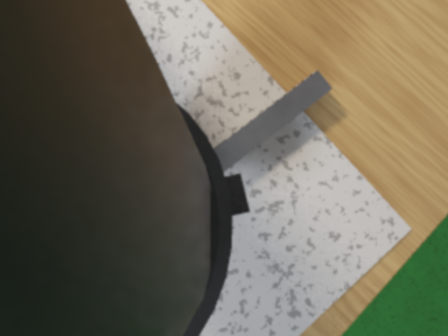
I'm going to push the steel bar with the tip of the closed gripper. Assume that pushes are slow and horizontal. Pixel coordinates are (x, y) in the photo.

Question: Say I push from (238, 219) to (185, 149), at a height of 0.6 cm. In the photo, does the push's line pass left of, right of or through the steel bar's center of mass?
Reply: Left of it

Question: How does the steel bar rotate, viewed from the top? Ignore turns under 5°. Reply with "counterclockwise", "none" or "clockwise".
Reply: clockwise
